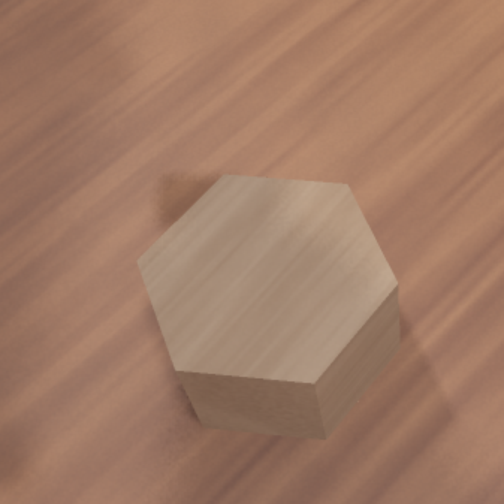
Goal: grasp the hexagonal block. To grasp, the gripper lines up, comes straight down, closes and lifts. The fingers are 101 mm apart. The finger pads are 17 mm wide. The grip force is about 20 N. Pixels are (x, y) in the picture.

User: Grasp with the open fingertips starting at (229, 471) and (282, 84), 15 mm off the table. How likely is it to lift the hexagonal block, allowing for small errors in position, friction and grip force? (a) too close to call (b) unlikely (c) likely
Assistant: c
